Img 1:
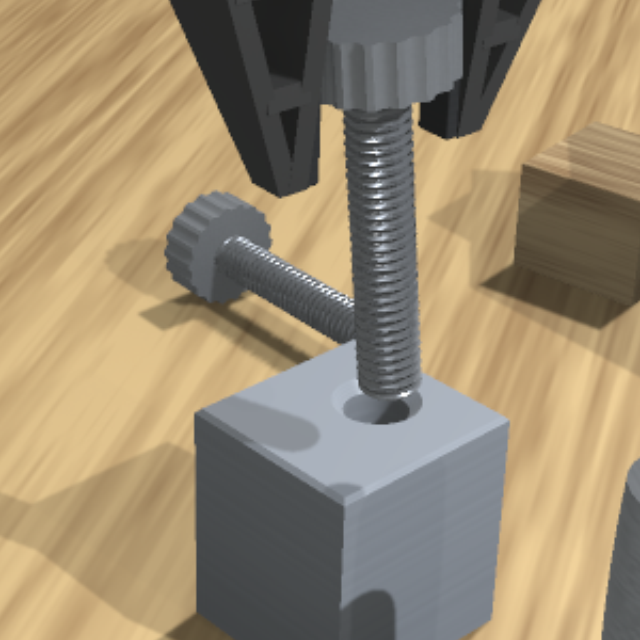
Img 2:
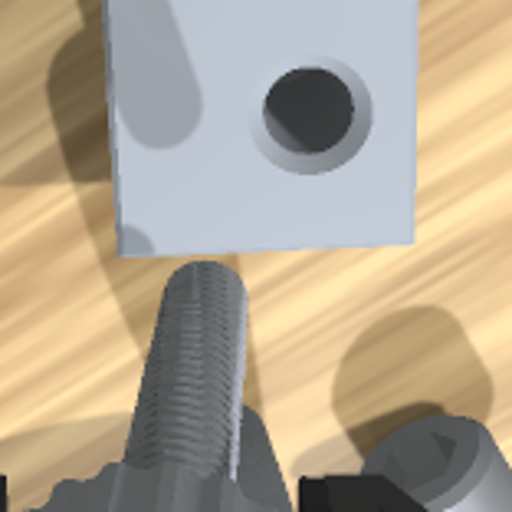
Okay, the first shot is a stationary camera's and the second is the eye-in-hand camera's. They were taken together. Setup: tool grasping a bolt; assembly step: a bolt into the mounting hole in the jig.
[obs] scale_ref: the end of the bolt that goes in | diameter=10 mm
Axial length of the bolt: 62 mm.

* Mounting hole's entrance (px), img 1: [376, 399]
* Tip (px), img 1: [389, 383]
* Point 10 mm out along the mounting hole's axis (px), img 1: [379, 348]
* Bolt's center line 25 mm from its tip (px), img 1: [383, 242]
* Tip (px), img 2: [205, 298]
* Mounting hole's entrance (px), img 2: [310, 115]
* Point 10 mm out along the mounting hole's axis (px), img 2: [321, 141]
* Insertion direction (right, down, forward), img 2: [0.01, -0.29, 0.96]
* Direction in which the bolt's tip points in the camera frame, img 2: [0.11, -0.29, 0.95]
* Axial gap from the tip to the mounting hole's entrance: 16 mm
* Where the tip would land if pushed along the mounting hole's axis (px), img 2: [200, 243]
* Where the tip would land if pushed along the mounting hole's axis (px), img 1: [385, 471]
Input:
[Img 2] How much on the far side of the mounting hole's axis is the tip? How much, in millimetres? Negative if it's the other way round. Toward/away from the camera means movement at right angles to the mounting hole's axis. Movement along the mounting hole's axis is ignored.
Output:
13
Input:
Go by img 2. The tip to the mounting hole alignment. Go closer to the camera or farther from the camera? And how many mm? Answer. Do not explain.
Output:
13 mm closer
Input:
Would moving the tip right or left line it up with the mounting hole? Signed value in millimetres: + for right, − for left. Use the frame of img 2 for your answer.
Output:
17
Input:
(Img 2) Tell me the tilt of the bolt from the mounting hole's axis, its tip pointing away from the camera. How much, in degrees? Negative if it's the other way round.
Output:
2
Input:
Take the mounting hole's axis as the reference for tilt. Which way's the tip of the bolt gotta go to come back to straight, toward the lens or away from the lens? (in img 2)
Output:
Toward
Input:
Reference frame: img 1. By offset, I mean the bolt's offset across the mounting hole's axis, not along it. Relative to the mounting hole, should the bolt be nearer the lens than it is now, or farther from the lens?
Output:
Farther
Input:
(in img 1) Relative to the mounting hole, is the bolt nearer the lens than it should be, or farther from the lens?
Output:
Nearer
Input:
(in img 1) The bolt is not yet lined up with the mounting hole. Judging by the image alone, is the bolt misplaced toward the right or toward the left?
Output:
Toward the right
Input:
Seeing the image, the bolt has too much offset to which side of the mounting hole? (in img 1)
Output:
The right
